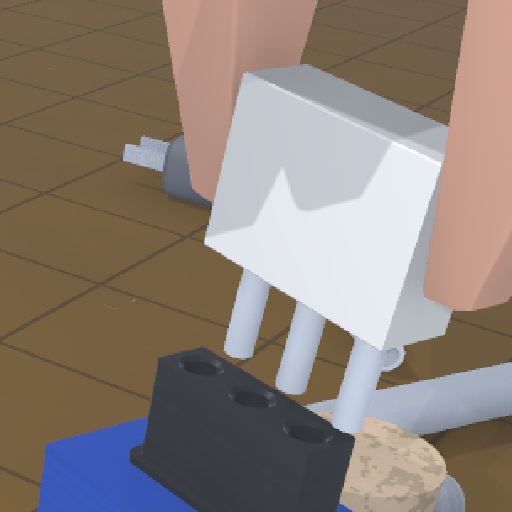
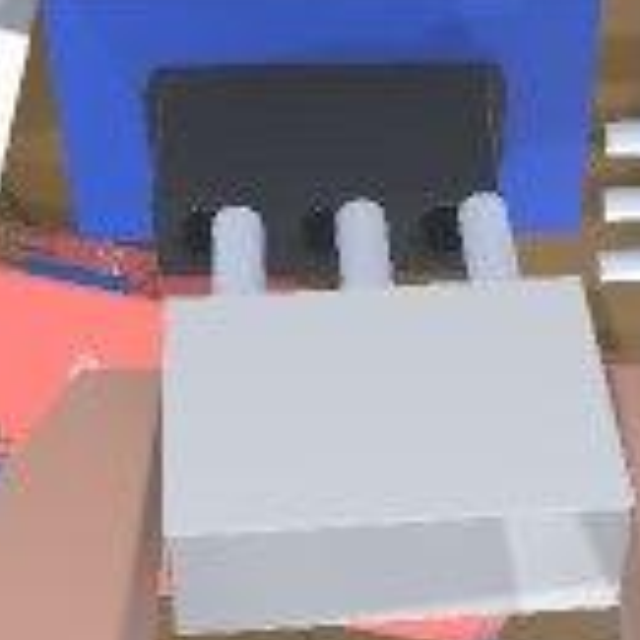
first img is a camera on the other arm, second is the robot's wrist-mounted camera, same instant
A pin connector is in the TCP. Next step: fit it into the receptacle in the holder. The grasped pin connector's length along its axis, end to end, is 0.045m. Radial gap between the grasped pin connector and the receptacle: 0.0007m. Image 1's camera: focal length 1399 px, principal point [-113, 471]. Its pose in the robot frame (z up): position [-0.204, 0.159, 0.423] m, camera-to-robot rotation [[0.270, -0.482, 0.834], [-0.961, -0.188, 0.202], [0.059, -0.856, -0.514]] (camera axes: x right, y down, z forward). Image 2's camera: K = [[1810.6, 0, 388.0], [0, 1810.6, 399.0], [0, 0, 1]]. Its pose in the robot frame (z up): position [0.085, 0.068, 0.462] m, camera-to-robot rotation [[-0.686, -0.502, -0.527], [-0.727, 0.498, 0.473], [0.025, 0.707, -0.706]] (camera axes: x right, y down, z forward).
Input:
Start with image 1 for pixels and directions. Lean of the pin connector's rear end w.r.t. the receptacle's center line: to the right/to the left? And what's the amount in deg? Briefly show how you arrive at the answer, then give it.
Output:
Leading end at [290, 386]
30 mm back along its center line: [340, 208]
If it were straight, that would be at [332, 203]
The difference has a component of 9.0 px to the right
At about 7.13 px/mm, that's 9.0 / 7.13 = 1.3 mm
Its rear end leans asin(1.3 / 30) = 2° that way, so its leading end points to the left
Answer: 2 deg right
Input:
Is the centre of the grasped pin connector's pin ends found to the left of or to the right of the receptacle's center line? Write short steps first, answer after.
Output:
Leading end at [290, 386], receptacle at [252, 396]
Gap along the axis ≈ 2.5 mm
Pushed straight in, it lands at [286, 400]
Its miss has a component of 34.3 px to the right
Scale that way ≈ 6.53 px/mm
Offset = 34.3 / 6.53 = 5.3 mm
Answer: Right
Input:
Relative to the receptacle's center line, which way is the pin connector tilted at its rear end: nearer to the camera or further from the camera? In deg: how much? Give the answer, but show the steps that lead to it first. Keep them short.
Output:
Leading end at [290, 386]
30 mm back along its center line: [340, 208]
If it were straight, that would be at [332, 203]
The difference has a component of 2.7 px nearer to the camera
At about 2.21 px/mm, that's 2.7 / 2.21 = 1.2 mm
Its rear end leans asin(1.2 / 30) = 2° that way, so its leading end points further from the camera
Answer: 2 deg nearer
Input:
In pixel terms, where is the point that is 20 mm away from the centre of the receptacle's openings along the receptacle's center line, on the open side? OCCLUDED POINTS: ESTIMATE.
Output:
[278, 279]
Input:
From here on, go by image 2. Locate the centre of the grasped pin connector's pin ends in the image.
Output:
[360, 218]
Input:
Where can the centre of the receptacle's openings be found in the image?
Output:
[326, 235]
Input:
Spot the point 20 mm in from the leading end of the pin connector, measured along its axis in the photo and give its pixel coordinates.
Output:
[376, 360]
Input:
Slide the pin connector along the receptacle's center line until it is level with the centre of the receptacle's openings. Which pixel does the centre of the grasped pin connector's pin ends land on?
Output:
[359, 202]
